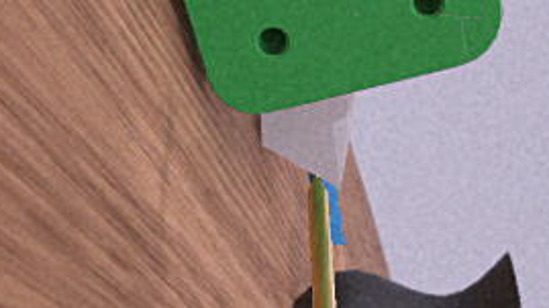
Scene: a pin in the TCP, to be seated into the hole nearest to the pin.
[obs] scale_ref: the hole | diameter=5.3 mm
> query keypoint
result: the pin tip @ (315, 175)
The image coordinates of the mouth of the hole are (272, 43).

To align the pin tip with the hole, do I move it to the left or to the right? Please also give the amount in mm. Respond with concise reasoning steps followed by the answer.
Leading end at (315, 175), hole at (272, 43)
Gap along the axis ≈ 46.0 mm
Pushed straight in, it lands at (305, 43)
Its miss has a component of 33.2 px to the right
Scale that way ≈ 5.45 px/mm
Offset = 33.2 / 5.45 = 6.1 mm
Final answer: 6.1 mm left
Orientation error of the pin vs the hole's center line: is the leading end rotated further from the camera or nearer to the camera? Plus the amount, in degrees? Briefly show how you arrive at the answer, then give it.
If it were straight, the pin would be seen about 30° from end-on
It's seen about 36° from end-on
Its rear end leans 36 - 30 = 6° further from the camera, so its leading end points nearer to the camera
Final answer: 6° nearer
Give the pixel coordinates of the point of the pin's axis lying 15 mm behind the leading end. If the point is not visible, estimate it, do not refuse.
(320, 242)
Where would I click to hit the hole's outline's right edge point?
(286, 42)
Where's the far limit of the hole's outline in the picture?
(273, 56)
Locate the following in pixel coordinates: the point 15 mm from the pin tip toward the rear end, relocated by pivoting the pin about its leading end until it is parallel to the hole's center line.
(318, 233)
